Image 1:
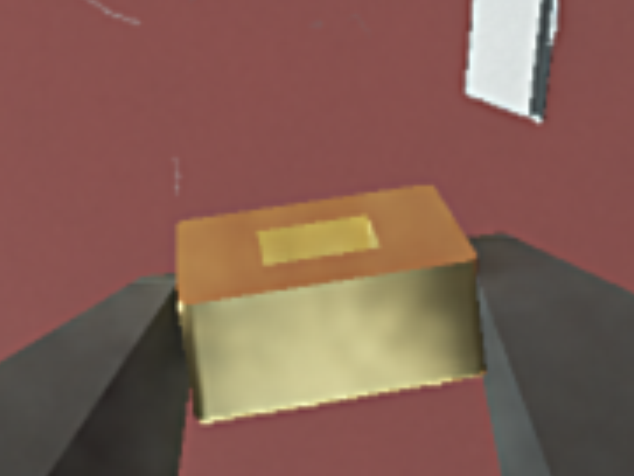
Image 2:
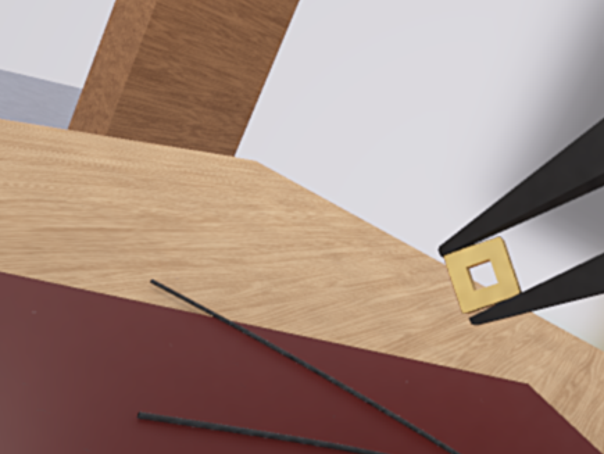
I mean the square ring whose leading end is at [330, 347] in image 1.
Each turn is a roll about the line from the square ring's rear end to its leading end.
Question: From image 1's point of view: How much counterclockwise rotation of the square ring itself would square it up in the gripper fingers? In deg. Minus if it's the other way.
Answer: -6

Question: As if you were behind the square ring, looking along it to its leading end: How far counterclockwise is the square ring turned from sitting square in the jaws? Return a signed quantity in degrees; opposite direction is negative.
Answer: 6
